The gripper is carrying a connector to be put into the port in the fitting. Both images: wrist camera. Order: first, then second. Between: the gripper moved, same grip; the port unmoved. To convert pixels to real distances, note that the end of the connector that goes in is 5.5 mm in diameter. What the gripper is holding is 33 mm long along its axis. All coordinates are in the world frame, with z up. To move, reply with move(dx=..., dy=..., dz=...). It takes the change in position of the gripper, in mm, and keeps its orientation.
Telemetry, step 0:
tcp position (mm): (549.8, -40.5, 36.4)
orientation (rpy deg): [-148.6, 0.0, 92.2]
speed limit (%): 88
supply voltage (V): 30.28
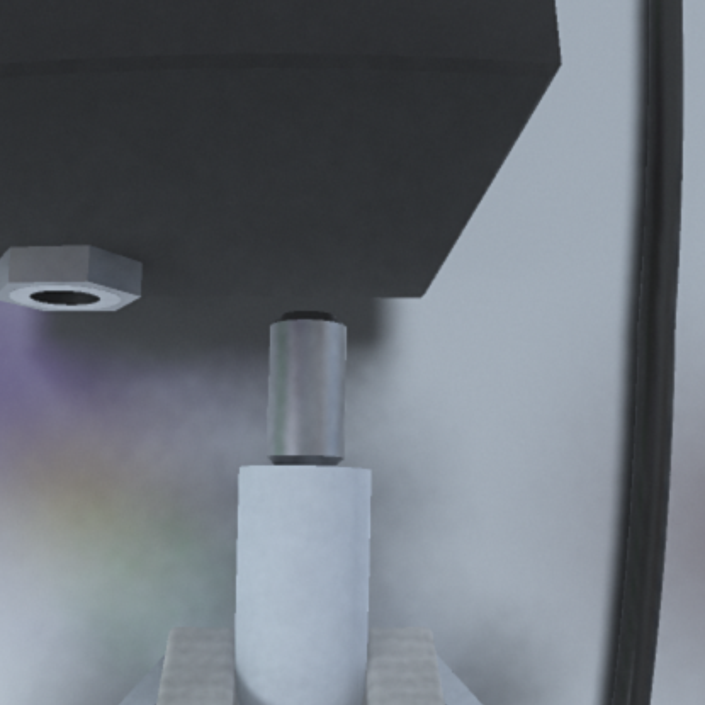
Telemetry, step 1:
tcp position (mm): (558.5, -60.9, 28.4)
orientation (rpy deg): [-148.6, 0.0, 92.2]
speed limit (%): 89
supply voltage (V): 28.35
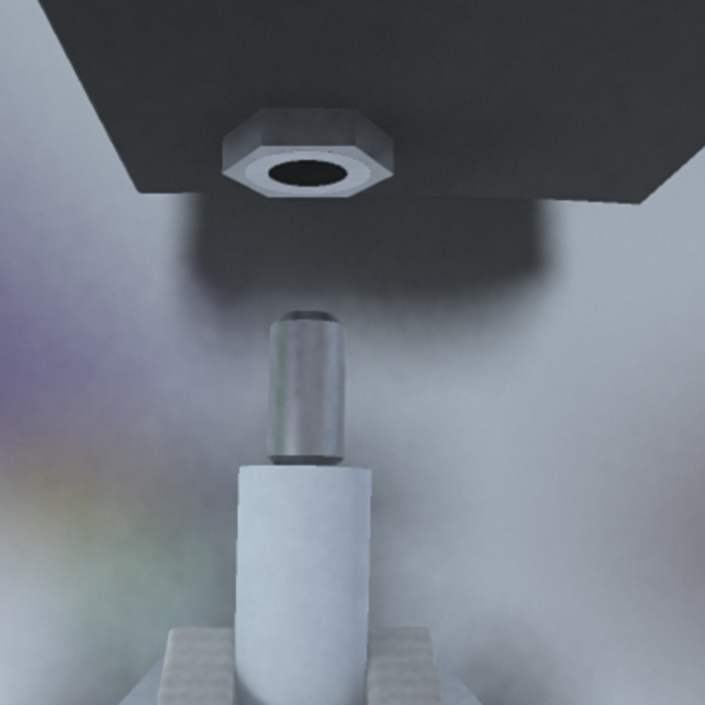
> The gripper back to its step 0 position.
move(dx=-8.7, dy=20.4, dz=8.0)
